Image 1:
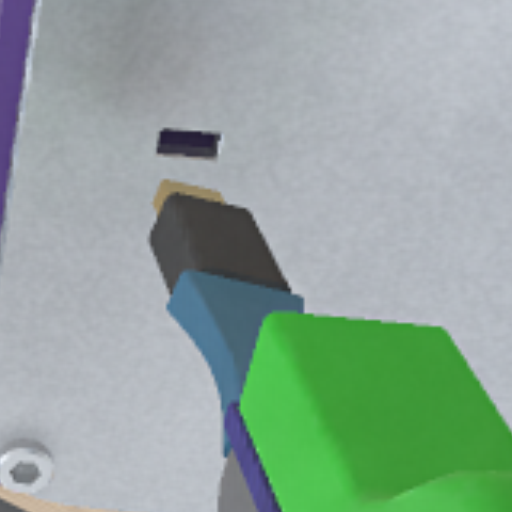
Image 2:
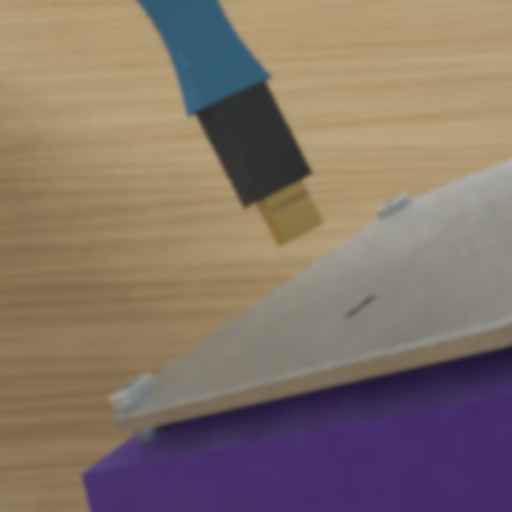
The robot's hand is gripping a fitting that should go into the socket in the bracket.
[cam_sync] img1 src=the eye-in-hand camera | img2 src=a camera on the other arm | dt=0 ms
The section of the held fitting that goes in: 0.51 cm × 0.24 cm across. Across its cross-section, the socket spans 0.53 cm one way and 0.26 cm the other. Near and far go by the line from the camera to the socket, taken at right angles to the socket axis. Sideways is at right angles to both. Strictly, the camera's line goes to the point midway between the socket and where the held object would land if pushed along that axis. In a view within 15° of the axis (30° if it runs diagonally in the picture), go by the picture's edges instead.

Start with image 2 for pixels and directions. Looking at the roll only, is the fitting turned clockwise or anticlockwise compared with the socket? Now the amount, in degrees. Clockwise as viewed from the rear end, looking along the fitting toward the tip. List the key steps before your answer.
Across its tip, its midline runs from (282, 245) to (319, 225)
Matched to the socket, that would run from (284, 244) to (317, 226)
So it's rolled about 11° clockwise
Answer: 11° clockwise
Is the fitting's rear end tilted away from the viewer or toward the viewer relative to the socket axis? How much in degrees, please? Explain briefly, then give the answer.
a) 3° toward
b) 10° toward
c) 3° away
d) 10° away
If it were straight, the fitting would be seen about 84° from end-on
It's seen about 87° from end-on
Its rear end leans 87 - 84 = 3° away from the viewer, so its tip points toward the viewer
Answer: c
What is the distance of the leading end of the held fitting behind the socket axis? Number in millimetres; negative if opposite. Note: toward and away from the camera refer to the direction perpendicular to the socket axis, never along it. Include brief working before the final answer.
Image 2: tip at (301, 235), socket at (360, 305)
Image 1: tip at (185, 195), socket at (189, 144)
Let g be the gap along the axis, d the offset away from image 2's camera, and s the offset to the right in image 2
s ≈ -1.8 mm
In image 2 it looks 9.9 mm out along the axis: 0.98 g + 0.19 d = 9.9
In image 1 it looks -1.6 mm across the axis (right is positive): 0.89 d + 0.46 s = -1.6
Solving: g = 10.3 mm, d = -0.9 mm
Answer: -0.9
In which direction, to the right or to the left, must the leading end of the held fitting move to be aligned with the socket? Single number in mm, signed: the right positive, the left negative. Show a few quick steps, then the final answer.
Tip at (301, 235), socket at (360, 305)
Gap along the axis ≈ 10.2 mm
Pushed straight in, it lands at (346, 315)
Its miss has a component of 16.6 px to the left
Scale that way ≈ 9.1 px/mm
Offset = 16.6 / 9.1 = 1.8 mm
Answer: 1.8
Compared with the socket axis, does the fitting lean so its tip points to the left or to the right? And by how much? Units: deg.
2° left
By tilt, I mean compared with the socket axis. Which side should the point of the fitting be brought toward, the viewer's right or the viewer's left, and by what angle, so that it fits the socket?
The viewer's right, 2°
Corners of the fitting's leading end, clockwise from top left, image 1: (161, 177), (219, 190), (208, 214), (151, 200)
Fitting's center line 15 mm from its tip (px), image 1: (228, 291)
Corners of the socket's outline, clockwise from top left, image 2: (337, 319), (367, 296), (382, 291), (352, 315)
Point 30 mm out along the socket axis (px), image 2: (226, 68)
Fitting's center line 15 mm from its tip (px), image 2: (238, 112)
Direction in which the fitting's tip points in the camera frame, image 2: [0.45, 0.89, 0.05]
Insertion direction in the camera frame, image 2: [0.48, 0.87, 0.11]
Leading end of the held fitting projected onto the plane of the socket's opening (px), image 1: (167, 139)
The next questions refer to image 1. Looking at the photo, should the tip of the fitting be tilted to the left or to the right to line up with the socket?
To the right.
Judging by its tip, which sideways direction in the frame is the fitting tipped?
Left
